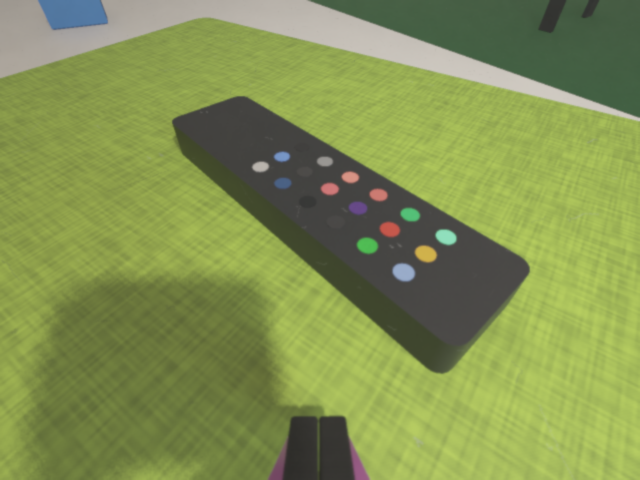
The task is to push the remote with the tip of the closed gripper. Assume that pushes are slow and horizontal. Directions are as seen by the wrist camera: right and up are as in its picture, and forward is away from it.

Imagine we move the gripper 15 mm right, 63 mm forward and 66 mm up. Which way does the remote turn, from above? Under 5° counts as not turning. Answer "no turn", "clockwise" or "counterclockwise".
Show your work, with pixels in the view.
The push goes from (318, 438) to (354, 199).
In the view, it goes mostly up.
The center of mass is at (311, 193). Projected to the push's height, it's at (310, 187).
The push's line passes right of the center of mass.
Pushing up, right of the center of mass, turns it counterclockwise.
Answer: counterclockwise
